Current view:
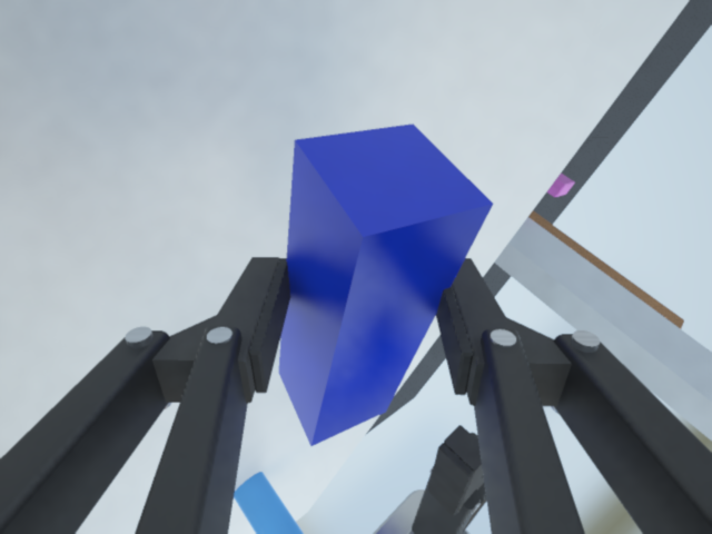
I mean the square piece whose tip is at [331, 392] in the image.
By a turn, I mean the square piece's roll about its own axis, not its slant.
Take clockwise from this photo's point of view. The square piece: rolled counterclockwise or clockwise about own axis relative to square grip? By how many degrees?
counterclockwise, 29°
